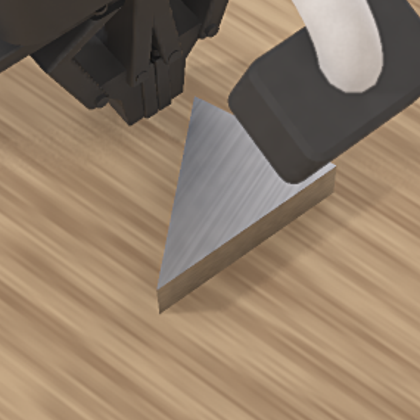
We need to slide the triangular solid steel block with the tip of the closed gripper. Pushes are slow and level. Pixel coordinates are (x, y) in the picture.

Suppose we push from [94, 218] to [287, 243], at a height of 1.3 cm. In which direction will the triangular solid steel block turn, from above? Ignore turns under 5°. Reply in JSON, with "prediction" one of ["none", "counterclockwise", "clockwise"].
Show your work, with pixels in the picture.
In the picture, it goes mostly right.
The center of mass is at [230, 195]. Projected to the push's height, it's at [230, 188].
The push's line passes below the center of mass.
Pushing right, below the center of mass, turns it counterclockwise.
Answer: {"prediction": "counterclockwise"}
